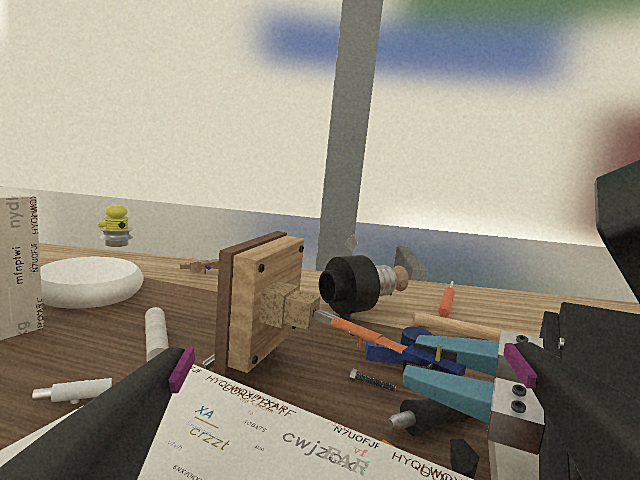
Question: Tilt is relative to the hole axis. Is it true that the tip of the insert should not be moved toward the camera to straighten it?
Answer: No
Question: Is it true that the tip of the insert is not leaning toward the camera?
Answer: Yes
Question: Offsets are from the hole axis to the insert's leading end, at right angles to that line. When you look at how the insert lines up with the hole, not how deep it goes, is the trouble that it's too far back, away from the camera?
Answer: No
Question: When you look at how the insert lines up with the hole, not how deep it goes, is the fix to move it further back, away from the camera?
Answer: Yes
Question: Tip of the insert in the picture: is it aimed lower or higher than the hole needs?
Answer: higher
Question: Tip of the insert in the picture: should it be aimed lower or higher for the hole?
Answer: lower
